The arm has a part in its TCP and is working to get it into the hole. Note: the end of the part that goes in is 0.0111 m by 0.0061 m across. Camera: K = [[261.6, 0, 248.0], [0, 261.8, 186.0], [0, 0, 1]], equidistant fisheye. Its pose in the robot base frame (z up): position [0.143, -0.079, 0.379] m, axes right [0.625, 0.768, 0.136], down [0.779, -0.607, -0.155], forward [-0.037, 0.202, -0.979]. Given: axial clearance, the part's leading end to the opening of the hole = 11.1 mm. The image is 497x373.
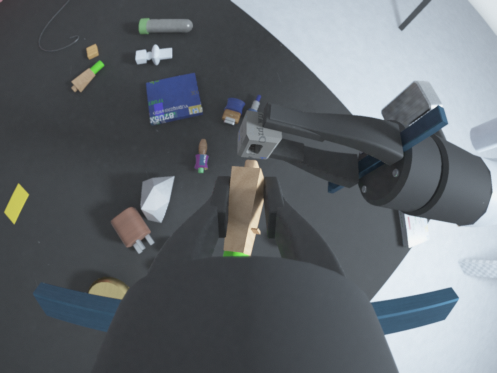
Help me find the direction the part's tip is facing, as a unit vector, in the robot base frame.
[-0.63, 0.75, -0.18]
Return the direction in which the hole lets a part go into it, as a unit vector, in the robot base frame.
[-0.75, 0.65, -0.15]
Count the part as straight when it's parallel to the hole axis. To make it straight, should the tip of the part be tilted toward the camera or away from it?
The tip should be tilted 3° toward the camera.
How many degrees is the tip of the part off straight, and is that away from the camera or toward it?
3°, away from the camera
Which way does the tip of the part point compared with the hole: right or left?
Right
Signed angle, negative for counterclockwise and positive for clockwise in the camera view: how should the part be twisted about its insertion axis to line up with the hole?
24°
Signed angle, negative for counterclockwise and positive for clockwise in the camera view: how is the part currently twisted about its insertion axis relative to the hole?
-24°
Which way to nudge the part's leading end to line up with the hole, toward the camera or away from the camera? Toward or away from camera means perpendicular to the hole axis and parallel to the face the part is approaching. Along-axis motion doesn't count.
away
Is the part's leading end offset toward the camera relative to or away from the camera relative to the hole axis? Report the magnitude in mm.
toward, 4.2 mm
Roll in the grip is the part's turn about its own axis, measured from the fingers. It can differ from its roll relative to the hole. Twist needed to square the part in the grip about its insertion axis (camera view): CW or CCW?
CW
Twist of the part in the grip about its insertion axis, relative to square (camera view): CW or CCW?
CCW
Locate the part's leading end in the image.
(252, 164)
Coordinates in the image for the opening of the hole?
(254, 149)
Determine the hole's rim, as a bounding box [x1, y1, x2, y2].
[246, 143, 263, 154]
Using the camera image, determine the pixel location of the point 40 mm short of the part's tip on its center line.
(239, 240)
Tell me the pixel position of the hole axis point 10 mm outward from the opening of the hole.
(254, 165)
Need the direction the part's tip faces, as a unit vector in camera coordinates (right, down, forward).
[0.16, -0.92, 0.36]
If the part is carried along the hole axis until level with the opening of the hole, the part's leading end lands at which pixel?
(252, 145)
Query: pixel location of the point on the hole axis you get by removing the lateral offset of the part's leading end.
(254, 167)
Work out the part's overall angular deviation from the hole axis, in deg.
9°
